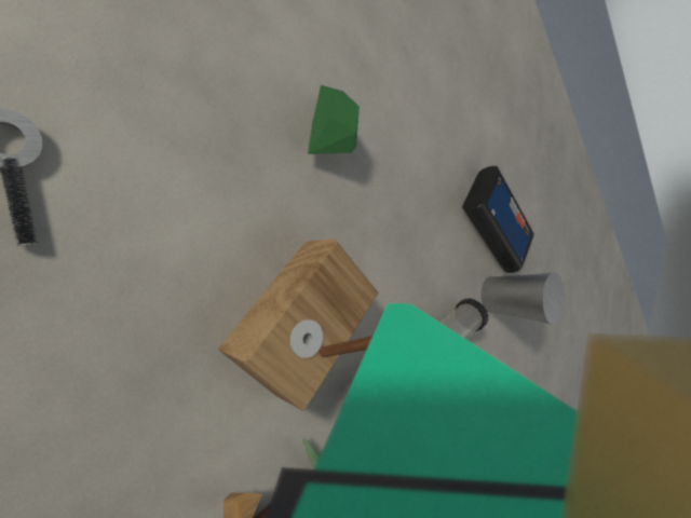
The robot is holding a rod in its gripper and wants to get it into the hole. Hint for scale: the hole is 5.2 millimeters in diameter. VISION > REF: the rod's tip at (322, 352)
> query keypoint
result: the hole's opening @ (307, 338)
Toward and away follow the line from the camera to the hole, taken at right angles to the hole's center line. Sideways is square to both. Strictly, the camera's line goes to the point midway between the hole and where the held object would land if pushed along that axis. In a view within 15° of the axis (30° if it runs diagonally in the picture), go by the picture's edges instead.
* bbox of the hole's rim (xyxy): [302, 332, 312, 344]
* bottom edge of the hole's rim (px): (305, 344)
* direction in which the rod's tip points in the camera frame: [-0.57, 0.30, 0.76]
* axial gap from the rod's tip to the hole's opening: 14 mm
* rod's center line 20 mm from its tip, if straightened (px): (355, 362)
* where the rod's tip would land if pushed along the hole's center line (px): (304, 346)
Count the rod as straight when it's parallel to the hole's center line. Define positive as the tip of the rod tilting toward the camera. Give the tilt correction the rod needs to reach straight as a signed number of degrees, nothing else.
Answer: 8
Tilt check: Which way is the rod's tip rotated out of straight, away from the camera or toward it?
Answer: The tip is rotated 8° away from the camera.
